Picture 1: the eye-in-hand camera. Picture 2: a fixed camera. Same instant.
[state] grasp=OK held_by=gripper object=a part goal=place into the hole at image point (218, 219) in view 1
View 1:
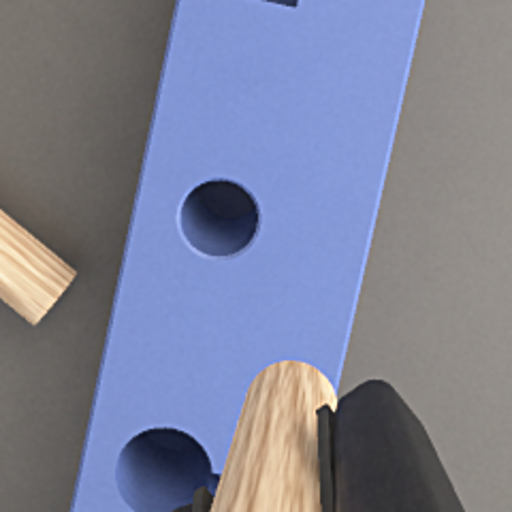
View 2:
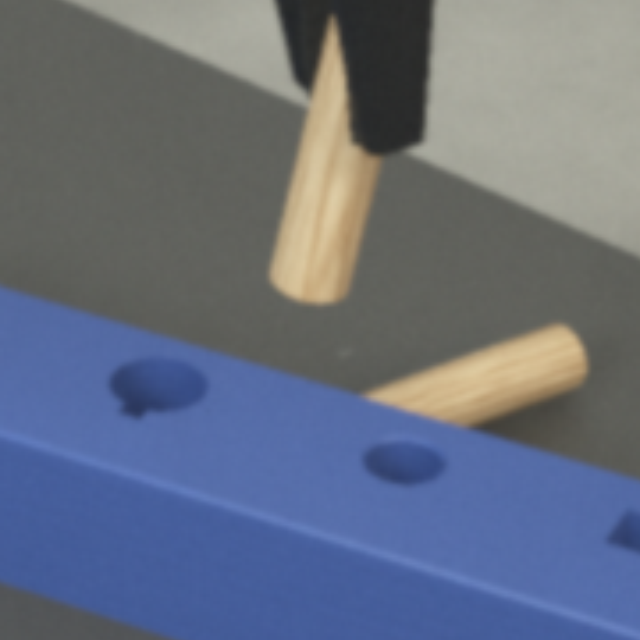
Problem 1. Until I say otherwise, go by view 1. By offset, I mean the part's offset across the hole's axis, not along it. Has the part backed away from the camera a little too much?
Yes
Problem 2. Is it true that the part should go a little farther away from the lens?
No
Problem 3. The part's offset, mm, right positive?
12.7 mm
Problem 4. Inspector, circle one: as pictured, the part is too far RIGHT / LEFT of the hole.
Right
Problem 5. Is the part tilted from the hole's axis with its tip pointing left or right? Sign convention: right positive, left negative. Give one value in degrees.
3
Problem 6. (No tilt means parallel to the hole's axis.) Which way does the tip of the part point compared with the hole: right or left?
Right
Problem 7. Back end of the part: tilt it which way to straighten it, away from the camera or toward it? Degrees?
Away from the camera, 9°
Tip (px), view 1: (290, 408)
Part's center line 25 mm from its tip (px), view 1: (279, 486)
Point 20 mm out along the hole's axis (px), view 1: (205, 262)
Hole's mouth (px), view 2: (404, 460)
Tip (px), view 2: (309, 280)
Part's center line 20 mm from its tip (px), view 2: (341, 151)
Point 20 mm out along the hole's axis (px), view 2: (413, 338)
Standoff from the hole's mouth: 3.30 cm
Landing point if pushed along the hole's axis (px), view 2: (297, 486)
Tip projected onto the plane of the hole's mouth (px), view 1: (294, 306)
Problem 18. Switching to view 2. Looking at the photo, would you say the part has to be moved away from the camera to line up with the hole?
Yes
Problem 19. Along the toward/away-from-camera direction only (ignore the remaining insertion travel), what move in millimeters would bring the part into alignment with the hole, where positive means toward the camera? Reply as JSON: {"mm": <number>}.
{"mm": -8.3}
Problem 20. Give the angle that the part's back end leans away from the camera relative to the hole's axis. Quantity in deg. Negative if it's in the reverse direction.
0
